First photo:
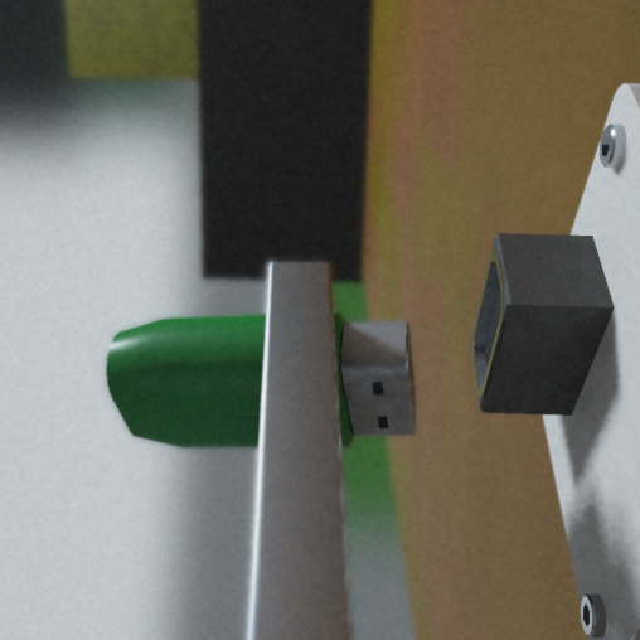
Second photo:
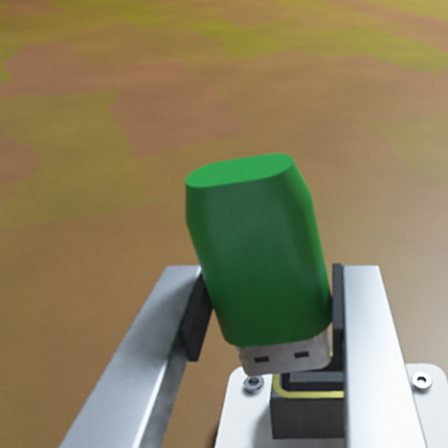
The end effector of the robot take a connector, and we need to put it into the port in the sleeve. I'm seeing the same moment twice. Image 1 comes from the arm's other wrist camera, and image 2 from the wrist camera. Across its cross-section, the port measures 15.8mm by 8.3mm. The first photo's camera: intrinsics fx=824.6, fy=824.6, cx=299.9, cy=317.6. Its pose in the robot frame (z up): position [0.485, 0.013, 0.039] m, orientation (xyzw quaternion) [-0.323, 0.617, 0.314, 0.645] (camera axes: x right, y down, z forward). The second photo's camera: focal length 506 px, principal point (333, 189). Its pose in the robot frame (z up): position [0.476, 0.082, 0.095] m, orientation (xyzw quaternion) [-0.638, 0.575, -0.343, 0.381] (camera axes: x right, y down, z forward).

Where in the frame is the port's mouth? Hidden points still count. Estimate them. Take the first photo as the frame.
(486, 325)
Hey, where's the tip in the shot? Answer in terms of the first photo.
(412, 379)
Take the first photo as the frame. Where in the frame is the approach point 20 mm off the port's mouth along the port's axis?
(314, 320)
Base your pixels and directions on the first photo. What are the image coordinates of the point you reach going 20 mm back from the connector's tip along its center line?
(248, 383)
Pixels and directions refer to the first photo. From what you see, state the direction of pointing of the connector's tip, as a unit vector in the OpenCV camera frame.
[0.98, -0.03, -0.19]
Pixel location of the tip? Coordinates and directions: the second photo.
(288, 357)
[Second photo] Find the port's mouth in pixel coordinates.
(322, 373)
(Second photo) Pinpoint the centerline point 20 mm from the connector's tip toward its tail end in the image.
(262, 259)
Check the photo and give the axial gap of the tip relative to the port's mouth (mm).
8.3
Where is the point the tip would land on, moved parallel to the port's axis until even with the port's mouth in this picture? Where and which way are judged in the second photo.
(290, 390)
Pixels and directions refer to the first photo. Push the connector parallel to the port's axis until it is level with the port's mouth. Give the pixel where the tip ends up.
(482, 381)
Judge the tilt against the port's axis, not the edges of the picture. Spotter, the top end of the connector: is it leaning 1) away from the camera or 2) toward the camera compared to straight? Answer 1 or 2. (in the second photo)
1
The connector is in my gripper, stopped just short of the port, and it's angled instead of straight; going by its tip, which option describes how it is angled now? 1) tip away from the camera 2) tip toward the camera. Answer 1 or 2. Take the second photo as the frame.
2
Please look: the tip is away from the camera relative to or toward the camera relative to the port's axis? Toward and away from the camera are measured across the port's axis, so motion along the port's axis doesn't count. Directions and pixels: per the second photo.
Toward
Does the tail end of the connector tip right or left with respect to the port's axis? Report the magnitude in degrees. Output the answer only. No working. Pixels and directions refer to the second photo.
9 degrees left
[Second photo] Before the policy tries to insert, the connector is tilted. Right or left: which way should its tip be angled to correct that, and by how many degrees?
Left, 9 degrees
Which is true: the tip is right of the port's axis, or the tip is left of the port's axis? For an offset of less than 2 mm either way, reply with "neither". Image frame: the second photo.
Left
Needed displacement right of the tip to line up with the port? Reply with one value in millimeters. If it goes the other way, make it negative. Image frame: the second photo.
5.9
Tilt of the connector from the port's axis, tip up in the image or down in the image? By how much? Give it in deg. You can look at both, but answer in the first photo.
3 degrees up
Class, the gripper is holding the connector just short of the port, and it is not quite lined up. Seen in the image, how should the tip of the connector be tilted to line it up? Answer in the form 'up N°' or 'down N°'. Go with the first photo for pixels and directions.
down 3°
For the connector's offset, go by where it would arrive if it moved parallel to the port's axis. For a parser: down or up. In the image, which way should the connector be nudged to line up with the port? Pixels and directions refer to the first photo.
up
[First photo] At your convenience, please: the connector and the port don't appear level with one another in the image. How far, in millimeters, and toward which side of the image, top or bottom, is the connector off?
Toward the bottom, 6.6 mm
